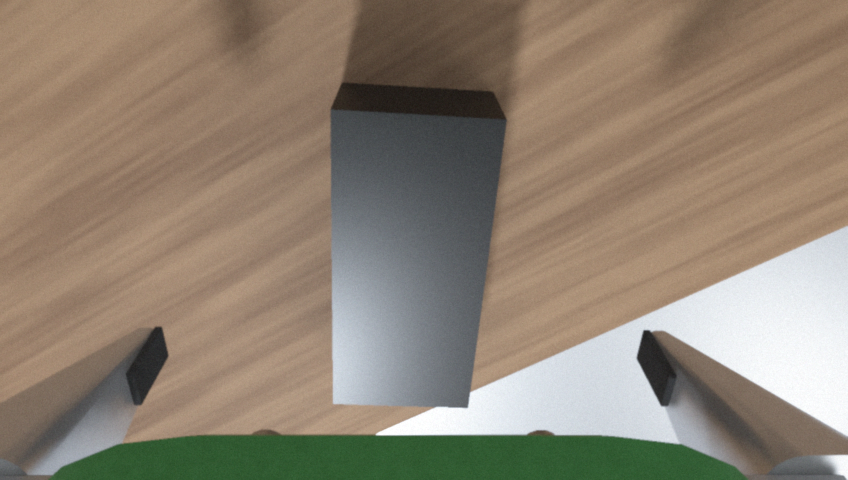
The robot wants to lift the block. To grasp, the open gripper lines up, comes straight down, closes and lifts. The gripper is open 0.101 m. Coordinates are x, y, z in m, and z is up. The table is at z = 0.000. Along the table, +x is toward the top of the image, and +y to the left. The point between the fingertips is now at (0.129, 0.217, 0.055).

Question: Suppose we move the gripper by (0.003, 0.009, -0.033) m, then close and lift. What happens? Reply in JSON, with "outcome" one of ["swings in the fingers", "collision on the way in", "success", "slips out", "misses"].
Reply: {"outcome": "success"}
